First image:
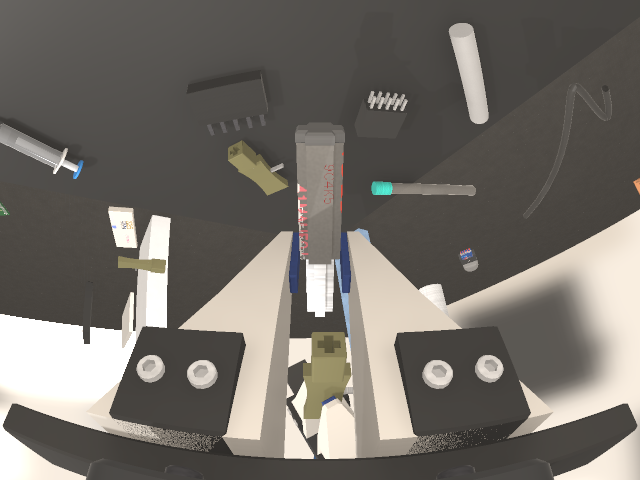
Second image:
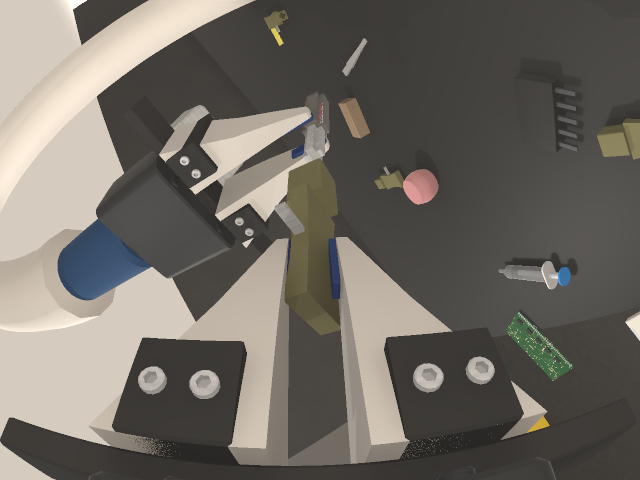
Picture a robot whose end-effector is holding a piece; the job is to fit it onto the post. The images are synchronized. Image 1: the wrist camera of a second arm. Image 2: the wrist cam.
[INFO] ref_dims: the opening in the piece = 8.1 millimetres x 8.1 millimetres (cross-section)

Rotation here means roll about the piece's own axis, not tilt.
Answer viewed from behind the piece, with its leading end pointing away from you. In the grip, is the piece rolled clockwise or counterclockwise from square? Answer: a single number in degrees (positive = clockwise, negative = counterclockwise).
-27
